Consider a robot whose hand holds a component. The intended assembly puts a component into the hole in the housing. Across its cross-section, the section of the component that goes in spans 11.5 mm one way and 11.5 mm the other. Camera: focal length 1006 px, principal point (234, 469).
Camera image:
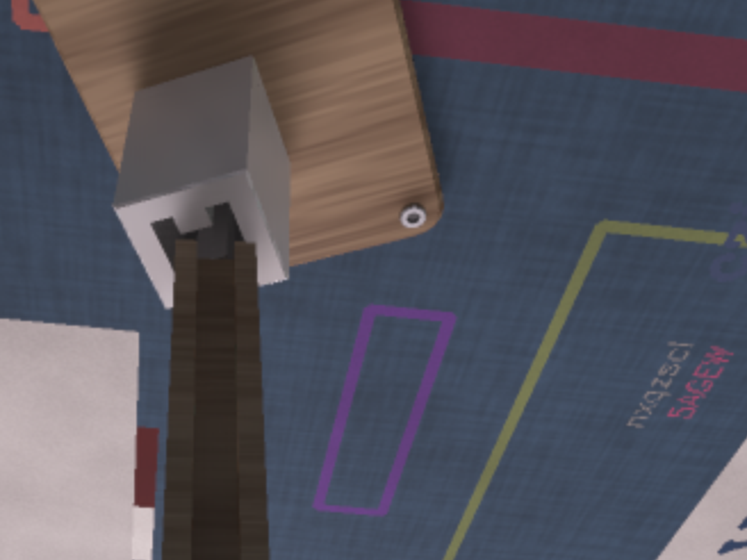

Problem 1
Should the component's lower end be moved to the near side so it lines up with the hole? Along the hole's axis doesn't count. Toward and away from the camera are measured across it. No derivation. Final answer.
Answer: Yes
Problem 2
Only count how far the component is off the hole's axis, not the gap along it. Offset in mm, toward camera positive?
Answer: -4.1 mm
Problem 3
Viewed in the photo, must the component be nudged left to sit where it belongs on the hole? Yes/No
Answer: Yes
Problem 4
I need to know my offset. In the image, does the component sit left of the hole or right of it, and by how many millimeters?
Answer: Right of it, 2.0 mm
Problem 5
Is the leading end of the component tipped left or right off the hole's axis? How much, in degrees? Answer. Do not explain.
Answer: 3 degrees left
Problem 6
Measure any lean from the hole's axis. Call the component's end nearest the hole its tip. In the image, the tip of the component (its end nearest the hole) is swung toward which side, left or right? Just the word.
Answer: left
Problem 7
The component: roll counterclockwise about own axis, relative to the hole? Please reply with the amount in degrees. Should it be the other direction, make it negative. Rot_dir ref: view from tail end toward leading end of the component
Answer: -21
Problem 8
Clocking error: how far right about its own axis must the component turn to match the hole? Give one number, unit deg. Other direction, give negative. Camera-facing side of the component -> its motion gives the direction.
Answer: -21
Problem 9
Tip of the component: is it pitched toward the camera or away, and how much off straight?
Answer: Away, 2°
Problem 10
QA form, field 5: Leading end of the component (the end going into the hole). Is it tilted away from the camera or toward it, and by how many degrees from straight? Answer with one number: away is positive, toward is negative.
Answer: 2°
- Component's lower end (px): (215, 271)
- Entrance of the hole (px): (203, 245)
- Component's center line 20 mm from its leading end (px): (214, 365)
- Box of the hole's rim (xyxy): [153, 205, 252, 282]
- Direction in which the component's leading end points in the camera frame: [-0.01, -0.75, 0.66]
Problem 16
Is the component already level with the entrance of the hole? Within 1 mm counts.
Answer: Yes
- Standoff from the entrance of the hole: 0.5 mm
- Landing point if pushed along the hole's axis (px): (215, 269)
